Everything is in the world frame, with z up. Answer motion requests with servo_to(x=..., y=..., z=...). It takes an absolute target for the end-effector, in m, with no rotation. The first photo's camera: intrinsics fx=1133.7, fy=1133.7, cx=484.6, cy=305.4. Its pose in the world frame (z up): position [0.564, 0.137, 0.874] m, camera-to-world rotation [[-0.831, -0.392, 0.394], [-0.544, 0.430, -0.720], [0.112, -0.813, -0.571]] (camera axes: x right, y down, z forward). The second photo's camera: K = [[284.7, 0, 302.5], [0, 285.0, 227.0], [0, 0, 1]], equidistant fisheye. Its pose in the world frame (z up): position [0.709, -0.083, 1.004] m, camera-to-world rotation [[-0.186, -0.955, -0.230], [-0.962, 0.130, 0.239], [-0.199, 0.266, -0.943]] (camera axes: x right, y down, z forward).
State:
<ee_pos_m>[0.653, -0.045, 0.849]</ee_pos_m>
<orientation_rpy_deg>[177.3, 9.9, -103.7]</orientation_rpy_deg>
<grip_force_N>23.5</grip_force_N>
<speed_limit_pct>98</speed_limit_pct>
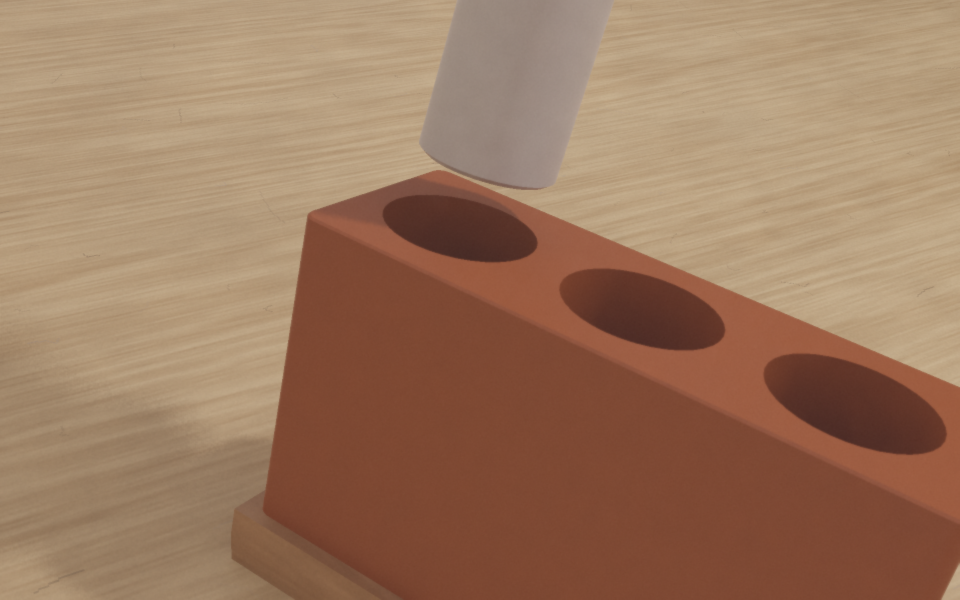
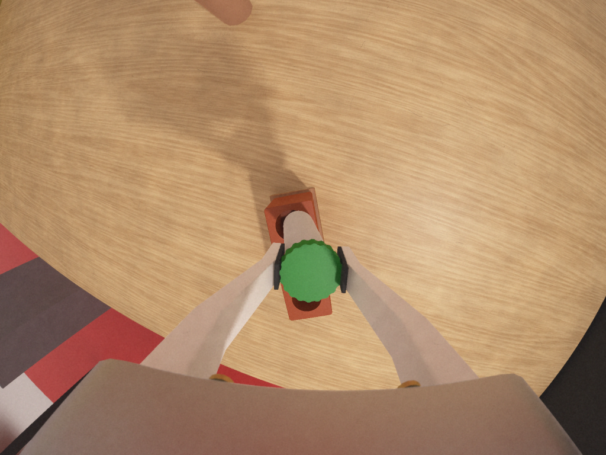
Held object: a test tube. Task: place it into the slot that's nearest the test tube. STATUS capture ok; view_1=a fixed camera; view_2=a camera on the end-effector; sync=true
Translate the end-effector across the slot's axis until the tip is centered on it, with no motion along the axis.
servo_to(x=0.652, y=-0.038, z=0.850)
